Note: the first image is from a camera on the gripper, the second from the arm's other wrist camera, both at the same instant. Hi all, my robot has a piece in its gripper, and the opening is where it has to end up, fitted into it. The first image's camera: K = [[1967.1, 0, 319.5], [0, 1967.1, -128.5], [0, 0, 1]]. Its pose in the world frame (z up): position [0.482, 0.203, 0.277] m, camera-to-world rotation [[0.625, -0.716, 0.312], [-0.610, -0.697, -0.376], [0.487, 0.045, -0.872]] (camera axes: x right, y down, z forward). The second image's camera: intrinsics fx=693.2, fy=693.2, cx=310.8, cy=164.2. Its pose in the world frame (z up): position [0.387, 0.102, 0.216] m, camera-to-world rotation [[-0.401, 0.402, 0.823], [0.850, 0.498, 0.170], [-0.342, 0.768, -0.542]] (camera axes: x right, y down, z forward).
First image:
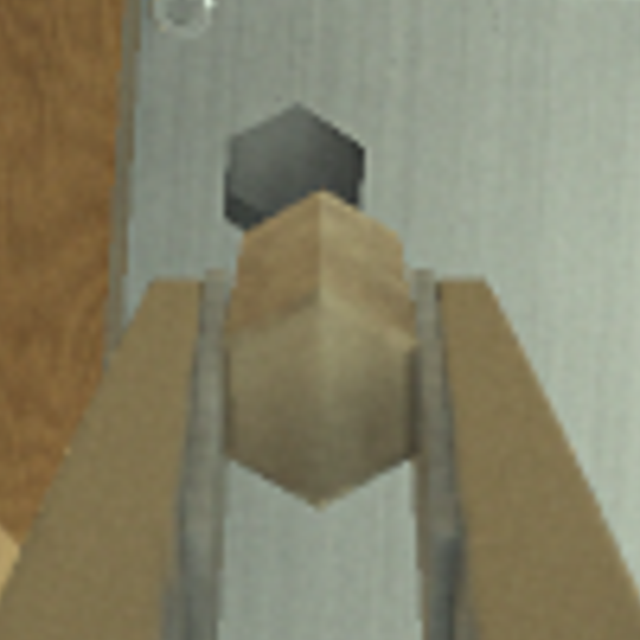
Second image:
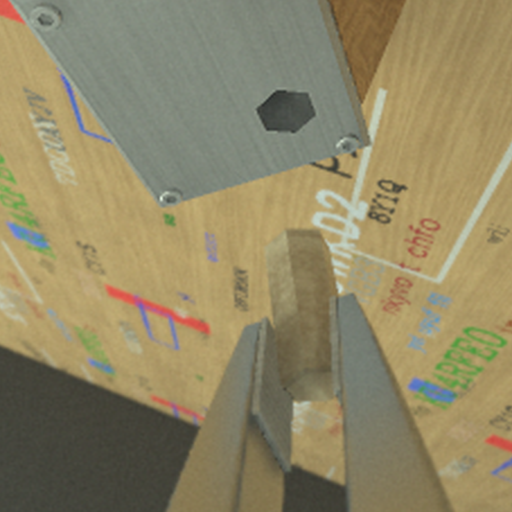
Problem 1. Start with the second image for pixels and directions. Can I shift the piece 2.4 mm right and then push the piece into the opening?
Not yet. Turn the piece 3 degrees clockwise, as seen from its tail end. Then make that move, and push it straight in.
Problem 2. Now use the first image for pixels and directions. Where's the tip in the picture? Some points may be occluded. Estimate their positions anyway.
(321, 277)
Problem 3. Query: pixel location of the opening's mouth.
(294, 182)
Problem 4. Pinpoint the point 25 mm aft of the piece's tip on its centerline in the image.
(319, 377)
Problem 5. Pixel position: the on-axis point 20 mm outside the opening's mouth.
(290, 226)
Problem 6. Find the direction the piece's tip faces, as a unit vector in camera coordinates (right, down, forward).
[0.01, -0.03, 1.00]
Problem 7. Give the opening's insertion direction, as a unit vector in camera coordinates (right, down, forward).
[0.00, -0.02, 1.00]
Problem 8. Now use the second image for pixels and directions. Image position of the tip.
(296, 244)
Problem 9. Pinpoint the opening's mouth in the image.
(286, 112)
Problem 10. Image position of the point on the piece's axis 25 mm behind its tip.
(315, 361)
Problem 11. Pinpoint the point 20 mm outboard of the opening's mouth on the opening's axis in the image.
(297, 175)
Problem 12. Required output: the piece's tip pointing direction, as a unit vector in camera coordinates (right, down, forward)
[-0.14, -0.71, 0.69]
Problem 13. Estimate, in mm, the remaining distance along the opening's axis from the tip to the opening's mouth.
37.4 mm
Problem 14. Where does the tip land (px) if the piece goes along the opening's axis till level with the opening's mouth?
(276, 115)
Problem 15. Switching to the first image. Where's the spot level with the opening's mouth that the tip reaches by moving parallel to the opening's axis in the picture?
(321, 184)
